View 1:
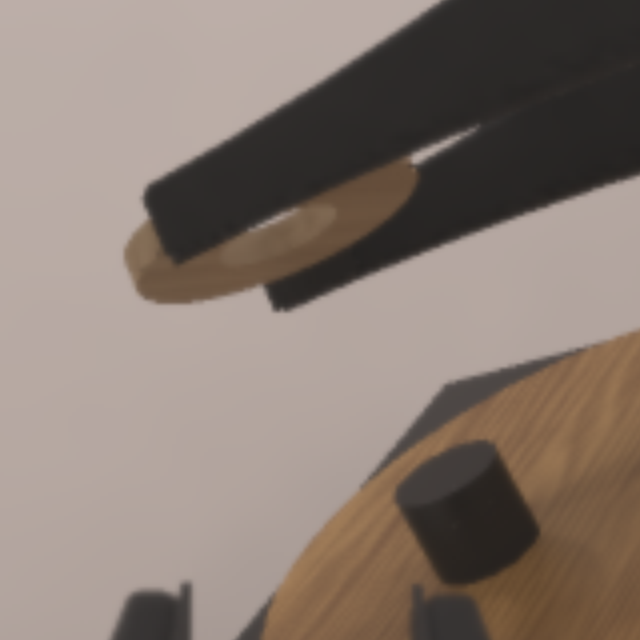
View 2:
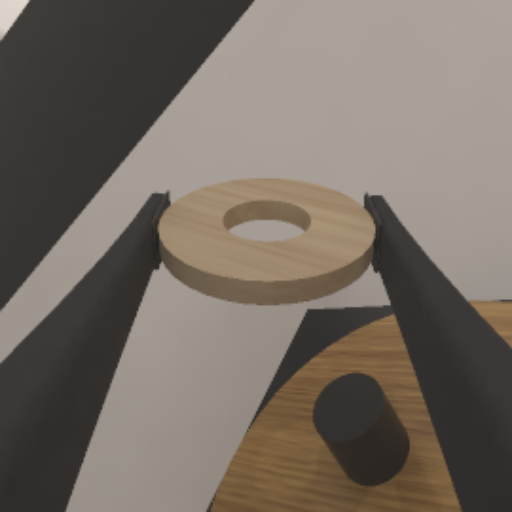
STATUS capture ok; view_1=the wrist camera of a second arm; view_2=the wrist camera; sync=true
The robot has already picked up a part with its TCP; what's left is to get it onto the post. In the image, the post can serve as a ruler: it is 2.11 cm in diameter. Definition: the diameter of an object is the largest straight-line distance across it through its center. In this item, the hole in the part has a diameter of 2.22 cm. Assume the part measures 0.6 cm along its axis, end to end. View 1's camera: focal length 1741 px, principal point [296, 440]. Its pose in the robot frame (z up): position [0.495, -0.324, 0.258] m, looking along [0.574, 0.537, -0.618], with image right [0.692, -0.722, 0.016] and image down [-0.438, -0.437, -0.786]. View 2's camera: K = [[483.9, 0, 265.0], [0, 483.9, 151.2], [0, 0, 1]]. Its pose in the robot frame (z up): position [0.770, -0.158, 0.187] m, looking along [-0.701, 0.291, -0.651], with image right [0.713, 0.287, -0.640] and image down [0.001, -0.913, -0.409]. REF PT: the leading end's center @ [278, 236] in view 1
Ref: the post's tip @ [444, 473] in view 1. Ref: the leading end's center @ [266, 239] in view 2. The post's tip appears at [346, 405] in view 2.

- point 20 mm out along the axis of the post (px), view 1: [393, 381]
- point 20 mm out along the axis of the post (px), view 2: [314, 352]
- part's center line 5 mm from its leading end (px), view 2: [266, 222]
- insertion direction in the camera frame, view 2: [0.48, 0.83, 0.28]
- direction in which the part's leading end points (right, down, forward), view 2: [-0.01, 0.94, 0.33]
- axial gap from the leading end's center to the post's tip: 52 mm
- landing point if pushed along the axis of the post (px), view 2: [354, 383]
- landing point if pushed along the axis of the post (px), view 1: [415, 479]

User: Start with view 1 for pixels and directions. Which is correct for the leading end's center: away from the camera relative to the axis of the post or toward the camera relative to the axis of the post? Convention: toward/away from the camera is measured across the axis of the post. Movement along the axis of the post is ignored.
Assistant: away

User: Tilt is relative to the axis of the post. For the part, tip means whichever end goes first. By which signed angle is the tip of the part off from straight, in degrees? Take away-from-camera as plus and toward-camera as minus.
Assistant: -28.4°

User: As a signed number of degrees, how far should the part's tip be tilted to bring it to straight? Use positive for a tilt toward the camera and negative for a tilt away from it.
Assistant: -28.4°
